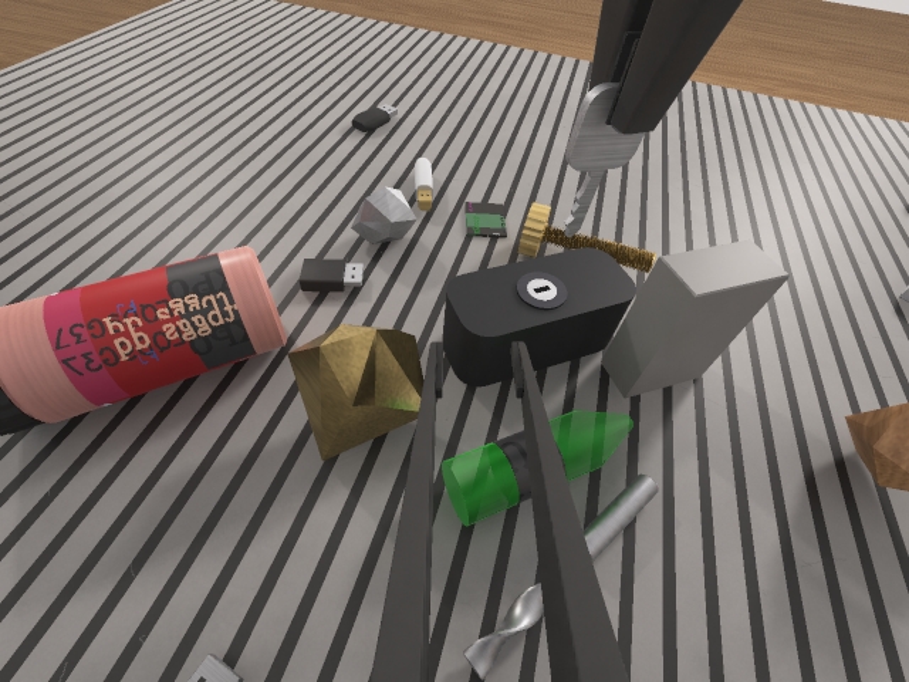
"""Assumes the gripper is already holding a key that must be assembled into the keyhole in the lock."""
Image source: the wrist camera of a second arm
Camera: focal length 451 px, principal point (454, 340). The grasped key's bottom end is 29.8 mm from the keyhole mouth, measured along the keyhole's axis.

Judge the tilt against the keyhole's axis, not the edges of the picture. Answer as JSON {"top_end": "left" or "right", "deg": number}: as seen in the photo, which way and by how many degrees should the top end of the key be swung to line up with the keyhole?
{"top_end": "left", "deg": 2.8}

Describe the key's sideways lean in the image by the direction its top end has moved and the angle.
Right, 2.8°

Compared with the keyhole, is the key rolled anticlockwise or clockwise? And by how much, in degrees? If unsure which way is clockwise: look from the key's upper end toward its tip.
Hard to tell from this view: somewhere between 21.0° clockwise and 10.0° anticlockwise. I'd look again from closer, or from another side.

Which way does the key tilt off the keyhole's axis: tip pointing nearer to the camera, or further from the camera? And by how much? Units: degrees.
2.7° nearer

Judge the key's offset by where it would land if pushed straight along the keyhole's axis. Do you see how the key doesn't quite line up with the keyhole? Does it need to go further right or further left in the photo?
It needs to go further left.

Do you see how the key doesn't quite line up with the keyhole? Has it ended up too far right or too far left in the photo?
It's ended up too far right.
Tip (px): (568, 235)
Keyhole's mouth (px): (542, 289)
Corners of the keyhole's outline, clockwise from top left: (532, 289), (547, 285), (551, 289), (536, 293)
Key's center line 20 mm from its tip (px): (587, 186)
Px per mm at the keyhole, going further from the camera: 1.6
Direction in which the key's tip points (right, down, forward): [-0.14, 0.64, 0.76]
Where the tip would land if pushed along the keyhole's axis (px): (549, 291)
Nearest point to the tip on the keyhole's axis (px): (560, 232)
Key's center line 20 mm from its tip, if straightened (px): (584, 187)
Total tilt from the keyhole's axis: 3.9°
